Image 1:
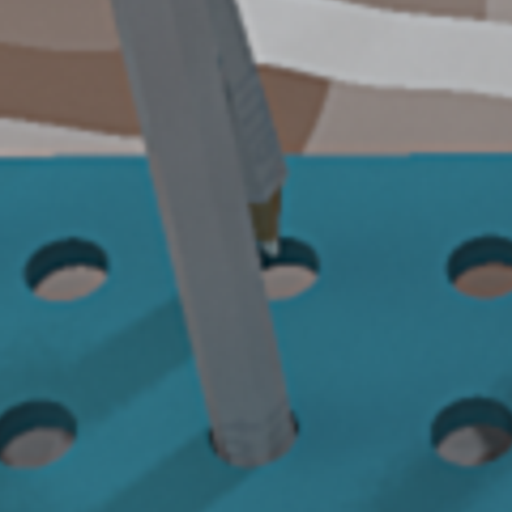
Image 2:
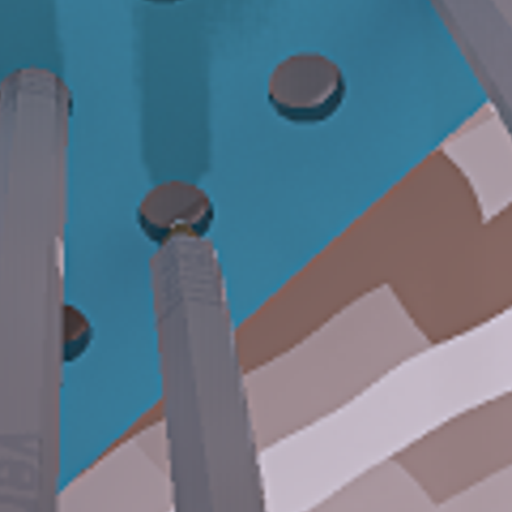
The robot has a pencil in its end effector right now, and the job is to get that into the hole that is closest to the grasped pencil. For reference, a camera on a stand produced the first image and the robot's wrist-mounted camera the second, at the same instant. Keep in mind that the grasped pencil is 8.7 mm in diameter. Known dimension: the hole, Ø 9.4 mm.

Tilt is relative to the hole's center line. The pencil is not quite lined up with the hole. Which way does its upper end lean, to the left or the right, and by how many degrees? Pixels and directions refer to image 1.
To the left, 4°
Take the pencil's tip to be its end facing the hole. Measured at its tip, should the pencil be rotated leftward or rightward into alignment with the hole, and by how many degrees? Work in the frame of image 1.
Leftward, 4°
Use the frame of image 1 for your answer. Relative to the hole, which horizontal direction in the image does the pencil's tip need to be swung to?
Left
